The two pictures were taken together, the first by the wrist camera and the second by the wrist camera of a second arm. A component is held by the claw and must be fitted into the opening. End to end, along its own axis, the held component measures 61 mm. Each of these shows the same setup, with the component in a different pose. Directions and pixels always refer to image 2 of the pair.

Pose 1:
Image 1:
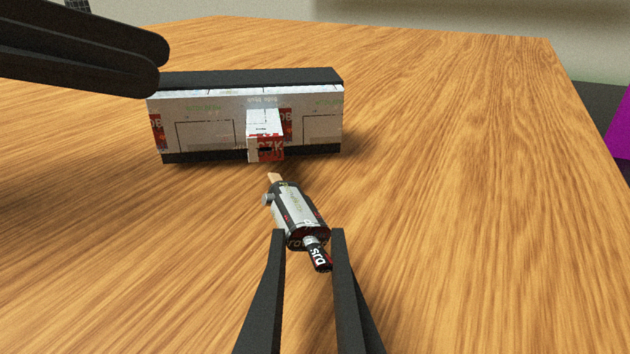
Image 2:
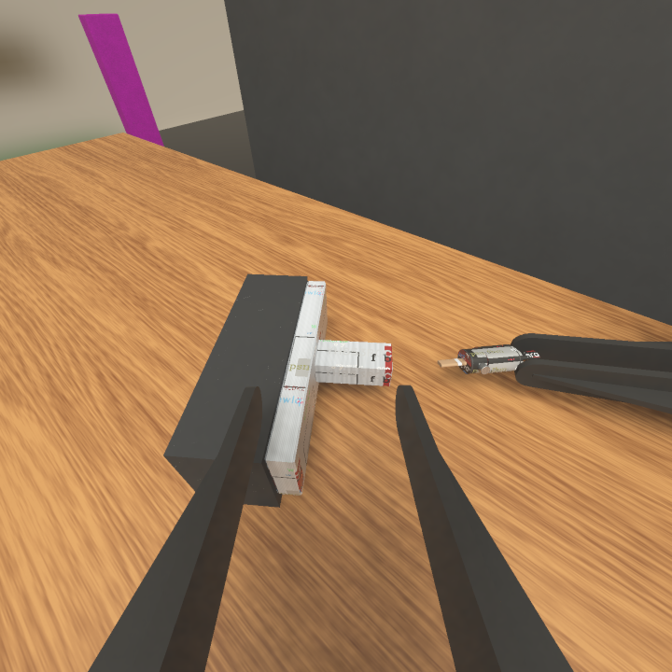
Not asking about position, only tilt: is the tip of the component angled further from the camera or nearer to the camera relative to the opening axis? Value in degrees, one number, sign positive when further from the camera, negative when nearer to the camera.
-12
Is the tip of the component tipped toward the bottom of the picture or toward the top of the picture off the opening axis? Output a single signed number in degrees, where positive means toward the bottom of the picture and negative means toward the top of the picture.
+8
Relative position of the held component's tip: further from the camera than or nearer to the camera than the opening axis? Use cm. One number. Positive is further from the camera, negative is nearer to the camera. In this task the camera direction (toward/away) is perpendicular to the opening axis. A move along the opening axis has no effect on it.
+0.18
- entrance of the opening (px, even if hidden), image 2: (390, 364)
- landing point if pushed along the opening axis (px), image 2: (390, 361)
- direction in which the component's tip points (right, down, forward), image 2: [-0.99, 0.08, -0.14]

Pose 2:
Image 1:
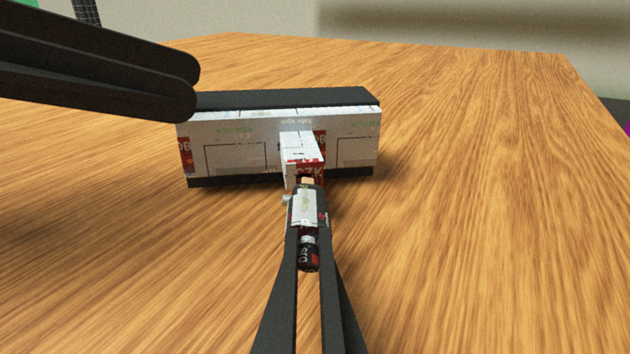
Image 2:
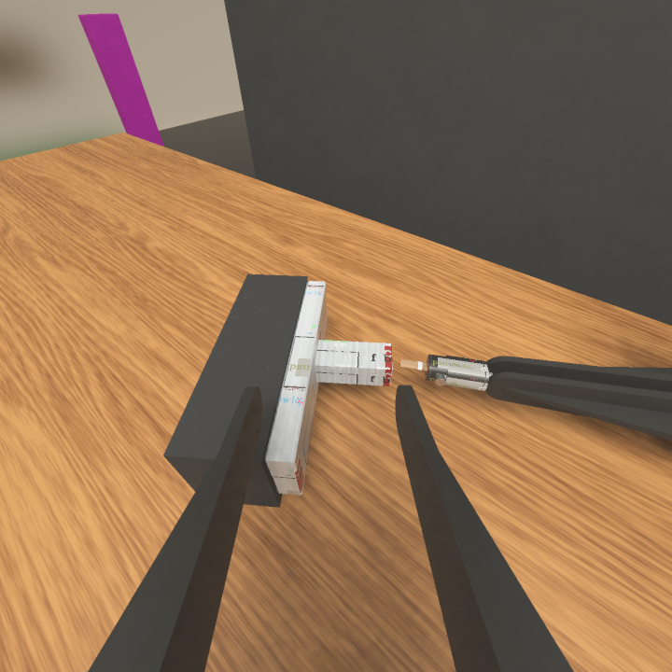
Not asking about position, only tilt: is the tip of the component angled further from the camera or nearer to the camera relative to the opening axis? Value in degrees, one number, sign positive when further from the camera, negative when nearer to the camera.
+5
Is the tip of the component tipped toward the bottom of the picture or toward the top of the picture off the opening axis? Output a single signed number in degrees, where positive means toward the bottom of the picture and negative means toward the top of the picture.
-6
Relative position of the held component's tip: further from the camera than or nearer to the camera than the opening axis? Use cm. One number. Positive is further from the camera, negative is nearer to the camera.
+0.01
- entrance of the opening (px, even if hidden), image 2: (390, 364)
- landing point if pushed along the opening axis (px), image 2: (390, 362)
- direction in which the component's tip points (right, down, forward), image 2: [-0.98, -0.14, 0.16]
